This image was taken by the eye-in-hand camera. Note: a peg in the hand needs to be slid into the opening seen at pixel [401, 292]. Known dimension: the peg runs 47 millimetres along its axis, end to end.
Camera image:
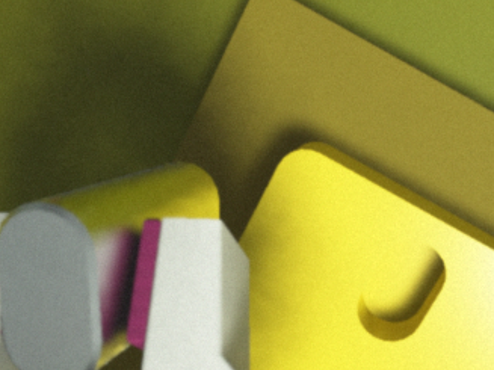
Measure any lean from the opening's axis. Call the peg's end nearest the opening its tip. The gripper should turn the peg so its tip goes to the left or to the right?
So the tip goes to the left.
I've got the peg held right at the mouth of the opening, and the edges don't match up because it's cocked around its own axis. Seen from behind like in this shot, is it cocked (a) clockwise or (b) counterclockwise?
b
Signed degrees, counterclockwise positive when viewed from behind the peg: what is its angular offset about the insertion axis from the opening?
+28
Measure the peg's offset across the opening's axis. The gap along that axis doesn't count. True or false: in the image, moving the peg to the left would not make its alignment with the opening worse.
False
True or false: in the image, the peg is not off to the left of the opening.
False
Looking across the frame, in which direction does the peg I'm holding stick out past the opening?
To the left.
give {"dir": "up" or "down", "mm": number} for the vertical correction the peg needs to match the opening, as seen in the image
{"dir": "down", "mm": 23.1}
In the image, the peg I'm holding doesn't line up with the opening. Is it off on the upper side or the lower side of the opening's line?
upper
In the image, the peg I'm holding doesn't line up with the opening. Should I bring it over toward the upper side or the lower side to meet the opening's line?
lower
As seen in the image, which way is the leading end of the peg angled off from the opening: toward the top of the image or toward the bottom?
bottom
